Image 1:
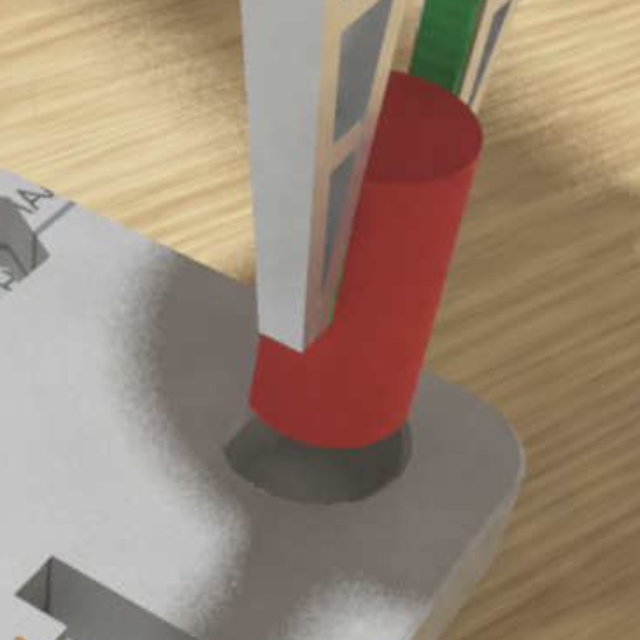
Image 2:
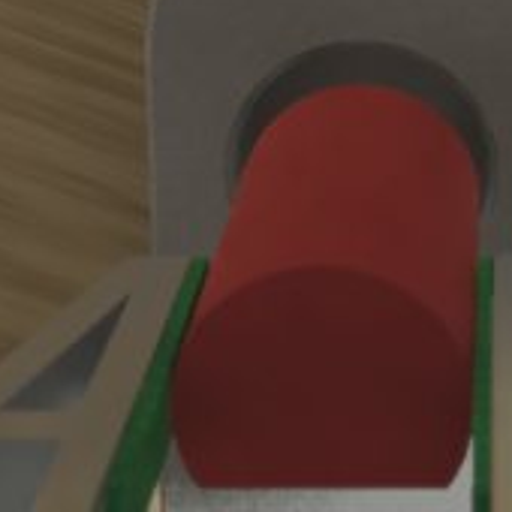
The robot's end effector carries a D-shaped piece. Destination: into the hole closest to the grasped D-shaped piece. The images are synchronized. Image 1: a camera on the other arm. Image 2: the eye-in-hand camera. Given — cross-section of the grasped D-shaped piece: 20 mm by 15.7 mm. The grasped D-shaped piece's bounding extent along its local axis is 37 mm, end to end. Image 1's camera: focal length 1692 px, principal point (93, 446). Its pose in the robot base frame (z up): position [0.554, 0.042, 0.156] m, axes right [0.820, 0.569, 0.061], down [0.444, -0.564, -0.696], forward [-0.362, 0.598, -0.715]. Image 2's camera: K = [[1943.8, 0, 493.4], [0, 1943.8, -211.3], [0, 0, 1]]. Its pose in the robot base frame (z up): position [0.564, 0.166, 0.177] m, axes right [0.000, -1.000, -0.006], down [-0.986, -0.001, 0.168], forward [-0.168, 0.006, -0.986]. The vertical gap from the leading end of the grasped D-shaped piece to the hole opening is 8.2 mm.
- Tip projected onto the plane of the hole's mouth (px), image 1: (315, 435)
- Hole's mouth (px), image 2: (361, 173)
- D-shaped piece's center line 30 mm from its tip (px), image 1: (371, 177)
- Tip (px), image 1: (326, 385)
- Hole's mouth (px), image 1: (310, 429)
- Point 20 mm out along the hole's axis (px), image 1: (338, 303)
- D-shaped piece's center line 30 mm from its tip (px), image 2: (330, 362)
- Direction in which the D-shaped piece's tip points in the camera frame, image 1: [-0.06, 0.69, 0.72]
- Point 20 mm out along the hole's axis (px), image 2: (343, 266)
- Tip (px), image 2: (360, 198)
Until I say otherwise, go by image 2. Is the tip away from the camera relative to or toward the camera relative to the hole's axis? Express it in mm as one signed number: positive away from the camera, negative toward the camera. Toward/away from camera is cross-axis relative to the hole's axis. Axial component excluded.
-1.0
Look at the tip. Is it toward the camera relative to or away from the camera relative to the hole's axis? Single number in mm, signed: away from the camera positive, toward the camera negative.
-1.0
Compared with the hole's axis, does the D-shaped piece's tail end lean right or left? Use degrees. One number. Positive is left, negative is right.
-0.3
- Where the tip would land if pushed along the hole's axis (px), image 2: (367, 163)
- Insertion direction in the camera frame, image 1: [-0.06, 0.70, 0.72]
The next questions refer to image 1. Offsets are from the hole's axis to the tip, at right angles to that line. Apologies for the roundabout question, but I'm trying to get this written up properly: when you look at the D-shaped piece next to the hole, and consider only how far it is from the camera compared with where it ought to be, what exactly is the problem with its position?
It's too close to the camera
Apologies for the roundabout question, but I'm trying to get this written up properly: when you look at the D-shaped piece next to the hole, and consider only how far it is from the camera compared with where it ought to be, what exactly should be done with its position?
Move it farther from the camera
